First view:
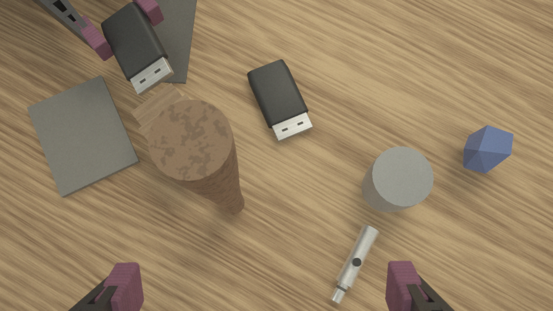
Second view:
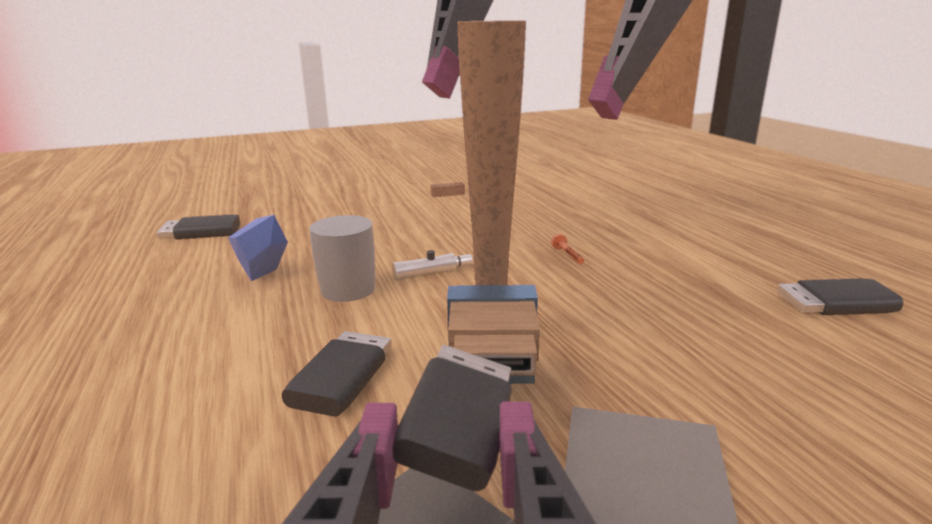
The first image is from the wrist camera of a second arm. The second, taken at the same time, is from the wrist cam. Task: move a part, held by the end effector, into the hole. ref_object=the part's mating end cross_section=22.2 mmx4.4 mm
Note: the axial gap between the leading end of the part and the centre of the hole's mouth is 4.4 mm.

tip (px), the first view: [156, 84]
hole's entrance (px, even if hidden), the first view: [153, 100]
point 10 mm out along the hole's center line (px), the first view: [142, 86]
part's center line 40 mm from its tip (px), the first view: [124, 24]
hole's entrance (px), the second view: [495, 364]
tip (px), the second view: [474, 361]
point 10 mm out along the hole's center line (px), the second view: [496, 382]
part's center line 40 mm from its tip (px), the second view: [445, 447]
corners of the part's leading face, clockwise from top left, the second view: [442, 343], [511, 367], [507, 379], [439, 355]
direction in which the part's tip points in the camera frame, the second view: [0.19, -0.37, 0.91]
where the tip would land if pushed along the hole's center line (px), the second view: [474, 353]
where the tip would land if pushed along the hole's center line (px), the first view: [160, 90]
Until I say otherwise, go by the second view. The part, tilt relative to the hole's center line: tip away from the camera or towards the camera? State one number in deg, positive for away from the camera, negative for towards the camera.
2
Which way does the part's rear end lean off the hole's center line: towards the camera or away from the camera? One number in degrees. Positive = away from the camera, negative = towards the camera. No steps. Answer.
-2
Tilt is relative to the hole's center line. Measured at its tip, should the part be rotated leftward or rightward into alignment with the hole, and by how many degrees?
Leftward, 10°
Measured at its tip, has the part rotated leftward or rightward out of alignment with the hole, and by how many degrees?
Rightward, 10°
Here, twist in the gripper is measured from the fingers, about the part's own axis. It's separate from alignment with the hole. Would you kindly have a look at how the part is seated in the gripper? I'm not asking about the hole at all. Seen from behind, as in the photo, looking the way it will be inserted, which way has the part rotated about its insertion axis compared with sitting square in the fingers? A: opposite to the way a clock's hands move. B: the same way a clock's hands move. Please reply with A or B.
B
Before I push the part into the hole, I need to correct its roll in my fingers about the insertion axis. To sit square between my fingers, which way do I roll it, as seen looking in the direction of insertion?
Counterclockwise
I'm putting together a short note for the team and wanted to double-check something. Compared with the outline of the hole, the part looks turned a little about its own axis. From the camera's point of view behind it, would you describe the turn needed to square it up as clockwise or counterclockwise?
Counterclockwise
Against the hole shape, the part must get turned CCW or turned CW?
CCW
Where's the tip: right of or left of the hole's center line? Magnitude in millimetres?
left, 6.3 mm
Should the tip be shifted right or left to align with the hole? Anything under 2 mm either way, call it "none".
right
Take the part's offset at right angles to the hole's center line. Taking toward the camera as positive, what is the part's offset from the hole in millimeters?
4.1 mm
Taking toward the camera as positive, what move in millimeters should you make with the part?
-4.1 mm
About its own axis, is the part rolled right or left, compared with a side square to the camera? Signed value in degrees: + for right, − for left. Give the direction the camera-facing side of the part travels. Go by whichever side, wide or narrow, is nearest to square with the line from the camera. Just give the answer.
0
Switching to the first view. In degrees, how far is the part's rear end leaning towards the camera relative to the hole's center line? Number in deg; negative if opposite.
1
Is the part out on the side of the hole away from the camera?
No
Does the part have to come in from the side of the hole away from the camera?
No
